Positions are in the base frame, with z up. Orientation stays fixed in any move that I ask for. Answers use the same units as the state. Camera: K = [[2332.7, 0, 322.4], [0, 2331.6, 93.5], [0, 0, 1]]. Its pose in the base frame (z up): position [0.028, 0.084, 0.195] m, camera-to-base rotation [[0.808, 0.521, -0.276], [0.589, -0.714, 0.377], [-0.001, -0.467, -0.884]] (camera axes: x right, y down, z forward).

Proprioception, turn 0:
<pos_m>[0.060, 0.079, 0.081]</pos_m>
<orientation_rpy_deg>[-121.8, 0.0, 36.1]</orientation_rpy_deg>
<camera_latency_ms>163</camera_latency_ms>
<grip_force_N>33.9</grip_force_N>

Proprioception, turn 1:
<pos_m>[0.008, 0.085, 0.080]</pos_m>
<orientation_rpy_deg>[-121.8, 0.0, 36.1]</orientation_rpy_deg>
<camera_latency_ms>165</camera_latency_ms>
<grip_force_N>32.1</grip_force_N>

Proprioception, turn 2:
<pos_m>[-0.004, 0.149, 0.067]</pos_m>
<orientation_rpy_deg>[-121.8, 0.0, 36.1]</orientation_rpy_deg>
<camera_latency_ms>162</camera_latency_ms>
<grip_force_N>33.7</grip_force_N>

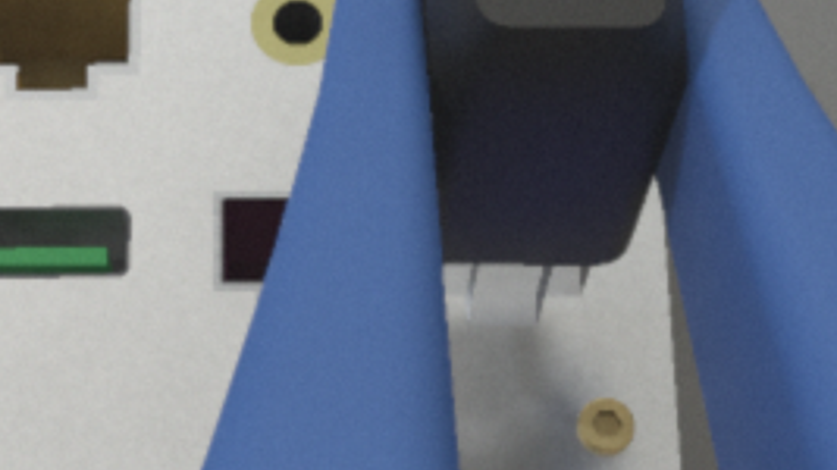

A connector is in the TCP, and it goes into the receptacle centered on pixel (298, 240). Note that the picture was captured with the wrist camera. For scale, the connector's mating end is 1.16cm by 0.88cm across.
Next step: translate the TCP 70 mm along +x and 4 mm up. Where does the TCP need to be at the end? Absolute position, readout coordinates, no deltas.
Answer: [0.066, 0.149, 0.071]

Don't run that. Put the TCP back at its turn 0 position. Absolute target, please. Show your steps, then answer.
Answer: Now at [-0.004, 0.149, 0.067]
Move by [0.064, -0.070, 0.014]
x: -0.004 + 0.064 = 0.060
y: 0.149 - 0.070 = 0.079
z: 0.067 + 0.014 = 0.081
So: [0.060, 0.079, 0.081]

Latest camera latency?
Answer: 162 ms
